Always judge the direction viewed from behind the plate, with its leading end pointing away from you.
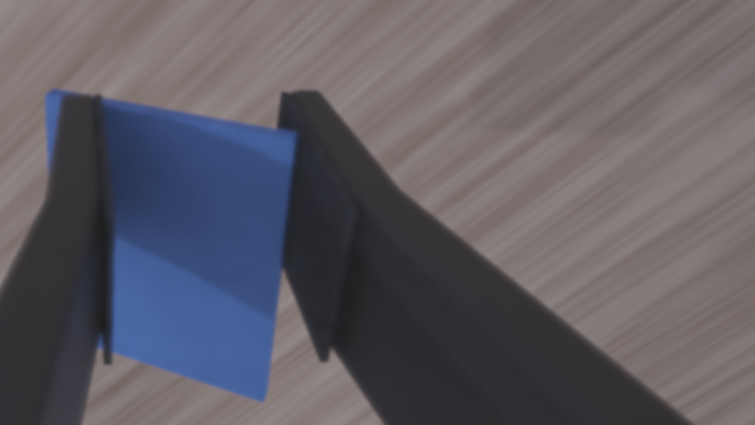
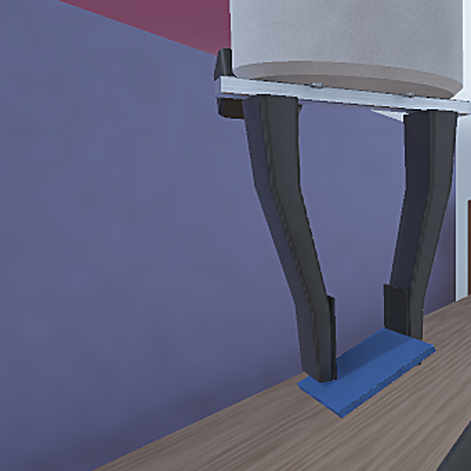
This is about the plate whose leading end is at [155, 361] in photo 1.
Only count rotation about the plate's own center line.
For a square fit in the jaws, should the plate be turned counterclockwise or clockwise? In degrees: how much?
counterclockwise, 27°
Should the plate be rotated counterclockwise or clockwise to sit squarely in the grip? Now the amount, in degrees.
counterclockwise, 27°
